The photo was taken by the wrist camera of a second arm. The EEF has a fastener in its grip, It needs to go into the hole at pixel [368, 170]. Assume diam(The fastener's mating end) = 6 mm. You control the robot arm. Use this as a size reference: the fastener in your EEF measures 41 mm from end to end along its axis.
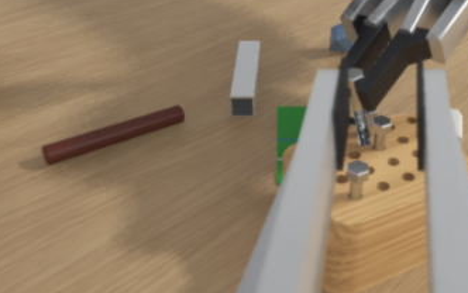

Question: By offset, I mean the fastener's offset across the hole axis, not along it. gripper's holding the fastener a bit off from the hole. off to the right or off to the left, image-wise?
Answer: to the left
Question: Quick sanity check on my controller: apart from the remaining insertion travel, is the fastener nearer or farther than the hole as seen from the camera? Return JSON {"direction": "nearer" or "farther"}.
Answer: {"direction": "farther"}
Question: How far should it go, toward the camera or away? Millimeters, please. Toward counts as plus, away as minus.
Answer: +18.6 mm
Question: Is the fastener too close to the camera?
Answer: No.
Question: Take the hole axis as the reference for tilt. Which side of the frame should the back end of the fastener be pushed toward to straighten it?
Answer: Right
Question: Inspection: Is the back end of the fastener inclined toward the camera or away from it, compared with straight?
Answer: The back end is inclined 4° toward the camera.
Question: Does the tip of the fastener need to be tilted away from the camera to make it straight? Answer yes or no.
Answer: no
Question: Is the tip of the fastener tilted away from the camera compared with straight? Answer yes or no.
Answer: yes
